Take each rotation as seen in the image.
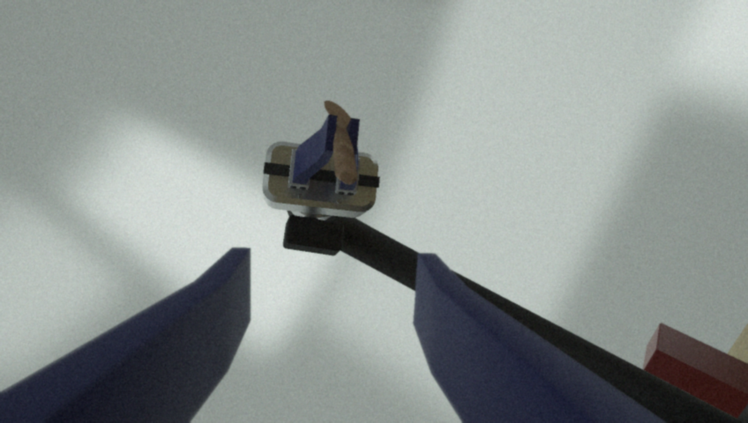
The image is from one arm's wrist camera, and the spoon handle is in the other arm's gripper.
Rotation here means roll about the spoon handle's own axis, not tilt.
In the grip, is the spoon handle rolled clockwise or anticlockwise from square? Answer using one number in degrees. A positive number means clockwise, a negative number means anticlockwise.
30
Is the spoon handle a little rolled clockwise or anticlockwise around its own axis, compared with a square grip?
Clockwise
